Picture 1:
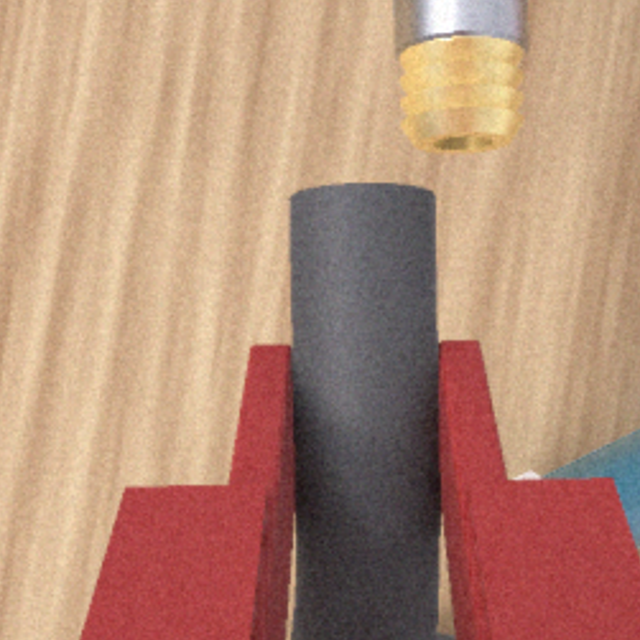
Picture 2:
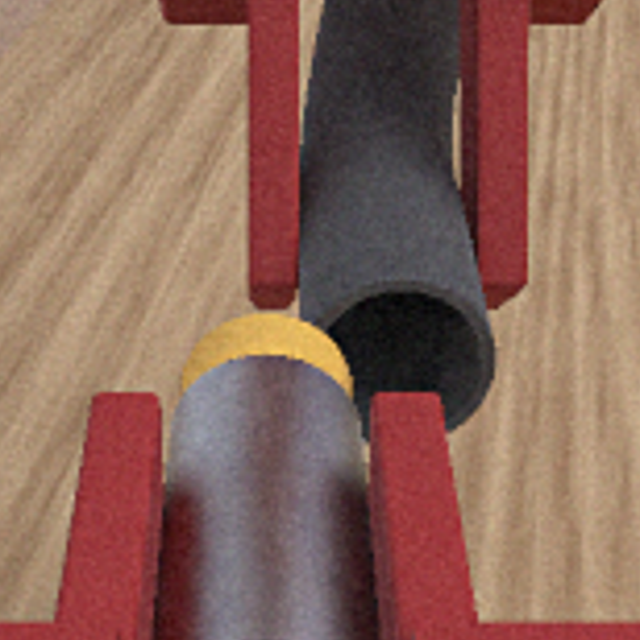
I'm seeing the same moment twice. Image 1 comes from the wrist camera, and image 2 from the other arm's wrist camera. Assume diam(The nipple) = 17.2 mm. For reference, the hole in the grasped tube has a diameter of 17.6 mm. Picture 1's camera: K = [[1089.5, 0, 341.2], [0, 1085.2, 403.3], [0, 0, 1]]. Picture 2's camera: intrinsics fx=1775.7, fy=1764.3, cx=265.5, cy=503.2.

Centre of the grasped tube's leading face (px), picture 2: (399, 365)
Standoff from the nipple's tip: 6.6 mm
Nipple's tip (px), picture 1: (462, 143)
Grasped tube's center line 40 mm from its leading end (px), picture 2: (378, 215)
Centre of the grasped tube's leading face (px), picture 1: (361, 196)
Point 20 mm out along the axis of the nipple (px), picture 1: (465, 287)
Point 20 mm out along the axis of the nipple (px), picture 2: (265, 291)
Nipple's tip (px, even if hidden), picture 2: (265, 376)
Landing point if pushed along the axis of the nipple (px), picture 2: (403, 395)
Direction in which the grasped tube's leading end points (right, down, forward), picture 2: [0.00, 0.54, -0.84]
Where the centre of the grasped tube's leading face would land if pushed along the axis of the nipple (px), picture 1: (361, 149)
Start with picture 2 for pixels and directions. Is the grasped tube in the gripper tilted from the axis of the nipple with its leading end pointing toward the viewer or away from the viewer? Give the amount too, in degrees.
0°
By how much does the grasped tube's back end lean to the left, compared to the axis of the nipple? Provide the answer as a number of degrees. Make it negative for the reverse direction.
0
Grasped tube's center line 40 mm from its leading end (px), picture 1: (367, 477)
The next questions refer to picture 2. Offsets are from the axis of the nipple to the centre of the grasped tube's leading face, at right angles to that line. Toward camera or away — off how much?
3.3 mm away from the camera.
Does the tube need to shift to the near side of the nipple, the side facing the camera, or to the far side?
near
